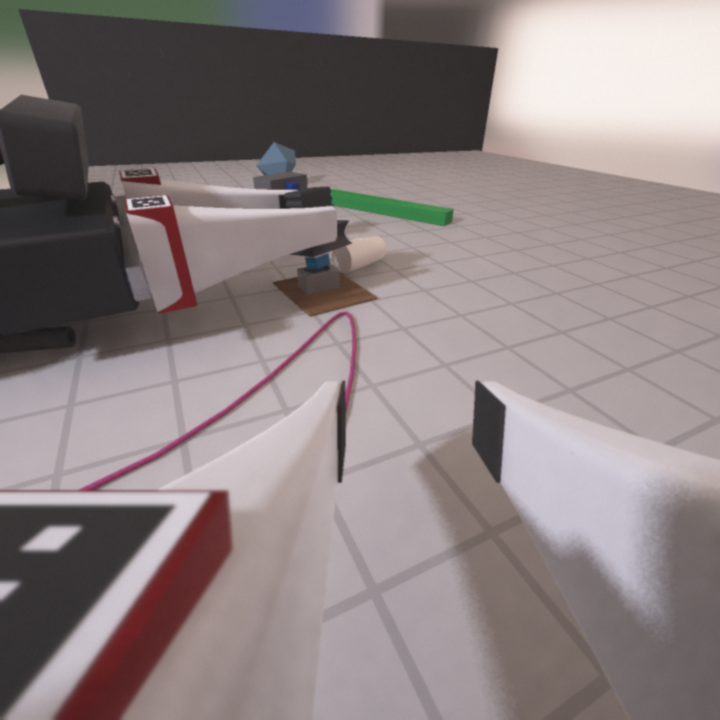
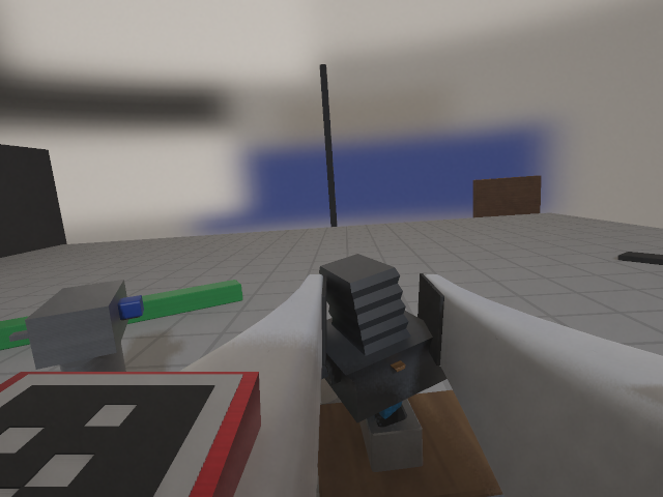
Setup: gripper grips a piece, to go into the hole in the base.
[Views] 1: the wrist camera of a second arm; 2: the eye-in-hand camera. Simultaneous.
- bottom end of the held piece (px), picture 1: x=319, y=265
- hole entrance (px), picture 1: x=318, y=268
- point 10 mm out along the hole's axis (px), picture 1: x=317, y=252
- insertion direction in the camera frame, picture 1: [-0.02, 0.84, 0.54]
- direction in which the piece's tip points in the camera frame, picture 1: [0.11, 0.88, 0.45]
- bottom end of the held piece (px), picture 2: x=383, y=400
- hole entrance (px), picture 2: x=387, y=407
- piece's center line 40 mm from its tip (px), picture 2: x=356, y=277
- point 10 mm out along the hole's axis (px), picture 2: x=385, y=376
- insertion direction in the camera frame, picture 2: [0.07, 0.98, 0.17]
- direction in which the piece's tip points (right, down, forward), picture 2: [0.22, 0.95, 0.24]
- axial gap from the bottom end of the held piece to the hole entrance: 1 mm
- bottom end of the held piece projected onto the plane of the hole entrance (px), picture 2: x=383, y=404
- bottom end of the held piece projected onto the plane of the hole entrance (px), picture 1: x=320, y=268
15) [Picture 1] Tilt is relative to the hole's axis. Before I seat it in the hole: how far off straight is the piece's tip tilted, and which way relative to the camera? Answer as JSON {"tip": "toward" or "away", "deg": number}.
{"tip": "toward", "deg": 6}
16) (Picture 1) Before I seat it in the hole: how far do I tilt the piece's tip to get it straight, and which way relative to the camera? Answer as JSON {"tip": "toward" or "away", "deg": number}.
{"tip": "away", "deg": 6}
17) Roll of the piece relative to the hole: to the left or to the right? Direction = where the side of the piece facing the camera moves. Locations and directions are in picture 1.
right
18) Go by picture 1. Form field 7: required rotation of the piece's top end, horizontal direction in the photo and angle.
Right, 7°
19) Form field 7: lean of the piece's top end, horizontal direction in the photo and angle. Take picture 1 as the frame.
Left, 7°
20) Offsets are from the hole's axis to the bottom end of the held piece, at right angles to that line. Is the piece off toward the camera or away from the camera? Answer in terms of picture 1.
away from the camera
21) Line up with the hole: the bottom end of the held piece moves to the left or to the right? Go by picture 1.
left
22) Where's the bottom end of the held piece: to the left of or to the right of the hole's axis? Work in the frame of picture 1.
right
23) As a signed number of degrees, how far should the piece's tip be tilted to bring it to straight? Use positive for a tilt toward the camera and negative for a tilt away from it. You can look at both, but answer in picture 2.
+5°
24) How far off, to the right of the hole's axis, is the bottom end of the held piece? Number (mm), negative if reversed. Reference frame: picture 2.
-1
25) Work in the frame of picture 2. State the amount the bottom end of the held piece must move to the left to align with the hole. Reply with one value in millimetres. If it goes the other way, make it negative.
-1
